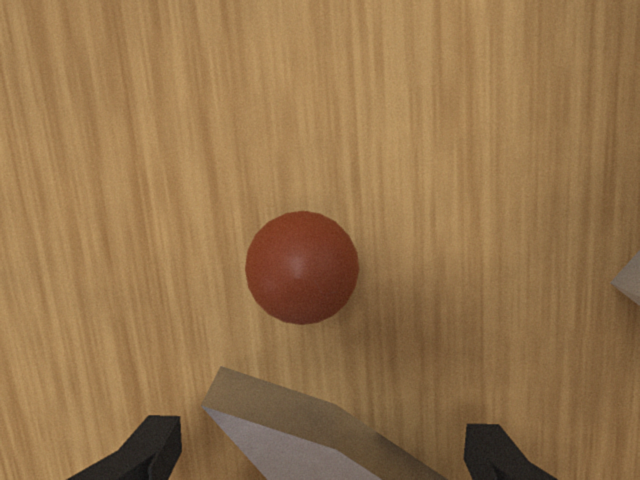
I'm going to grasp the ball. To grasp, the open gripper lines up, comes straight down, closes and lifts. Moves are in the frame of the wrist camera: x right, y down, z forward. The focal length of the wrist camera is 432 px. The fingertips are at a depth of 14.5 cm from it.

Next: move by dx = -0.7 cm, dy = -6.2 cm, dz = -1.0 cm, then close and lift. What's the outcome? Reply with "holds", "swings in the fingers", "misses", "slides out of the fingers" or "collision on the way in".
slides out of the fingers

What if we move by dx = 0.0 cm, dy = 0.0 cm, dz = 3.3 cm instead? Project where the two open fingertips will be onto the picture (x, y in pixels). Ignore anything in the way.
[207, 397] and [437, 403]
